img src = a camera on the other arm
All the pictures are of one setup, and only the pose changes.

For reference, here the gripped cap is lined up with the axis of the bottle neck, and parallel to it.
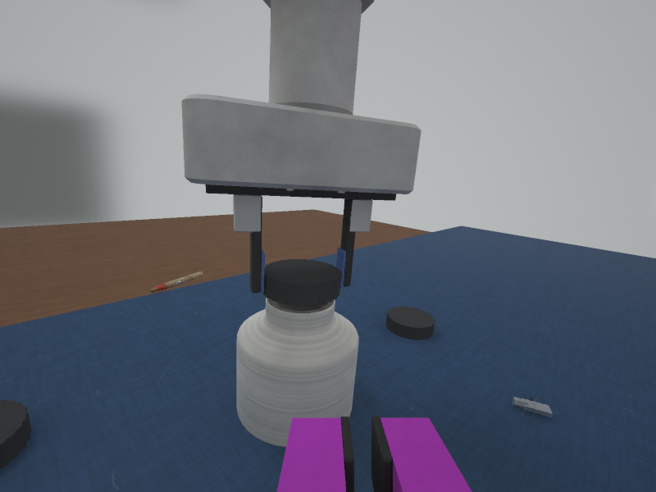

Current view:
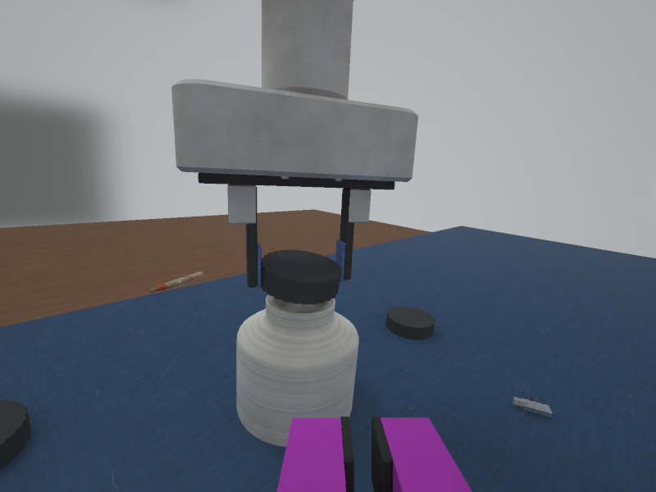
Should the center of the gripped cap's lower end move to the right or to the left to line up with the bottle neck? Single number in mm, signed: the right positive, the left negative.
1.8
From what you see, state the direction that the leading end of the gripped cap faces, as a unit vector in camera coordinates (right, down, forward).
[-0.16, 0.93, 0.32]
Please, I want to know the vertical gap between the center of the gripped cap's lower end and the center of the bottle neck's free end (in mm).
13.4 mm

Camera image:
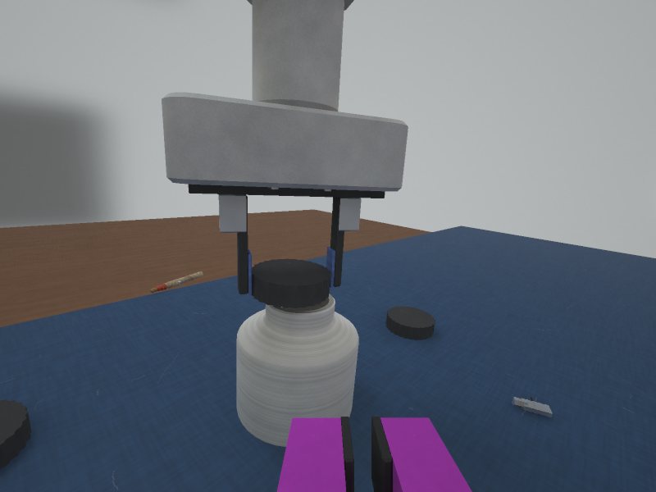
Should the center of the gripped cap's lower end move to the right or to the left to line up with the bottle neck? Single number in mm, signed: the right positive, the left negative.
8.2
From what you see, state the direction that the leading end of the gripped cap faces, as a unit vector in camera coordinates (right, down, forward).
[-0.09, 0.97, 0.25]
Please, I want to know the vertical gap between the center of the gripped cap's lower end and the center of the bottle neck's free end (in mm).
6.9 mm

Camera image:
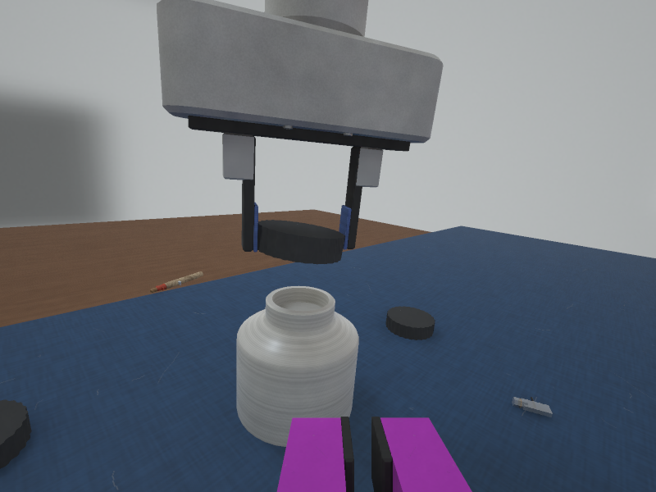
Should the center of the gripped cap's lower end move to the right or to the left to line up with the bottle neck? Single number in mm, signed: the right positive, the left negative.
3.3
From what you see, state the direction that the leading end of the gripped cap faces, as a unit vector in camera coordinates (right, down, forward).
[-0.17, 0.97, 0.19]
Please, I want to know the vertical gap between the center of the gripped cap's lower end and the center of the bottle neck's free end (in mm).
41.3 mm

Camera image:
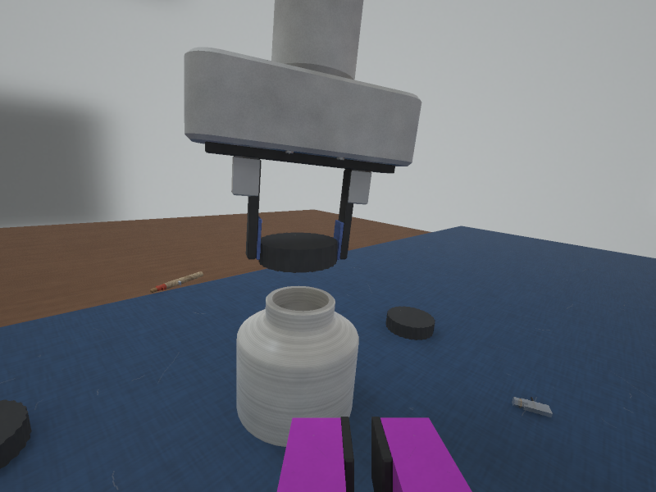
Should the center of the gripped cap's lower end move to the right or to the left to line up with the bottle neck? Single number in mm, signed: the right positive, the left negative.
3.4
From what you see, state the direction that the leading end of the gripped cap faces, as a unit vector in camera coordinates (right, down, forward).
[-0.03, 0.97, 0.24]
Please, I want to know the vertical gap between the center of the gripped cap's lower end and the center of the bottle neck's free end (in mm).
28.2 mm

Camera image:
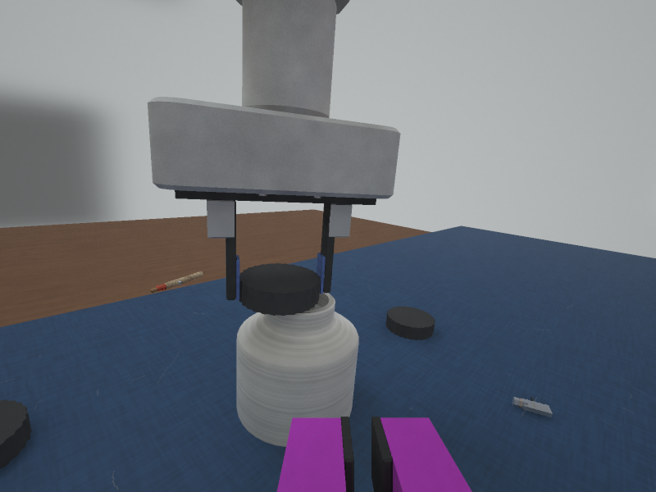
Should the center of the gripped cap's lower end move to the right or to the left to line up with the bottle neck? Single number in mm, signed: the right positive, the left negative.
15.9
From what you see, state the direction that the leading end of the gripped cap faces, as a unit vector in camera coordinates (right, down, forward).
[-0.09, 0.96, 0.26]
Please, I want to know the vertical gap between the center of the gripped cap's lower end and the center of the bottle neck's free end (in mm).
3.0 mm

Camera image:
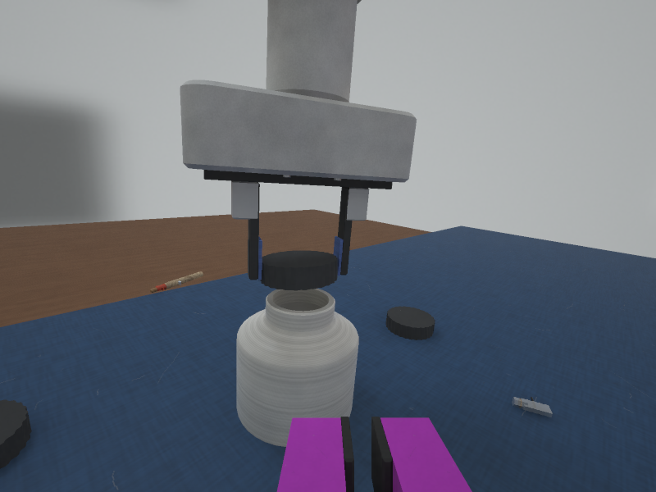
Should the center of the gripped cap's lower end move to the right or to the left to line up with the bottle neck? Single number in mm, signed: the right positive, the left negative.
2.0
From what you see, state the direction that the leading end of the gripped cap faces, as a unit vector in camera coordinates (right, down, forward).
[0.00, 0.98, 0.18]
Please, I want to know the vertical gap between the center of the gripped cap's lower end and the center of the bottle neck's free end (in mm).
14.4 mm

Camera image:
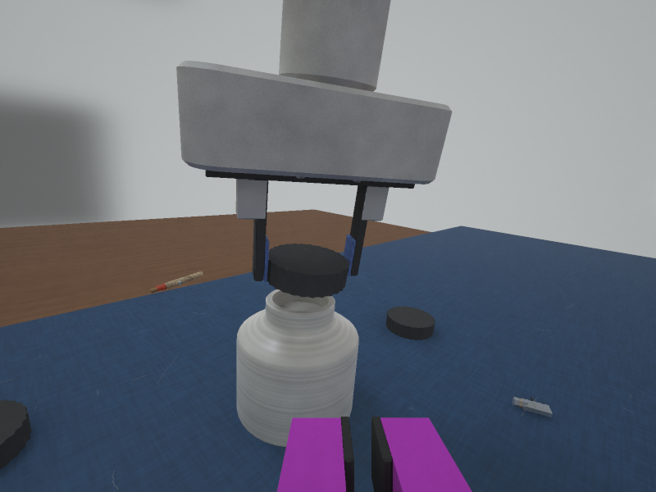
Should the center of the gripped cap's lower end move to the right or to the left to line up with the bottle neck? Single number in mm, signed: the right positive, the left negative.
-2.7
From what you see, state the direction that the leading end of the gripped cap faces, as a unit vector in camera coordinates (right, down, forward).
[-0.15, 0.94, 0.32]
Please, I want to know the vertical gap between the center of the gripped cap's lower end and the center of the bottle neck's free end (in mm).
19.6 mm
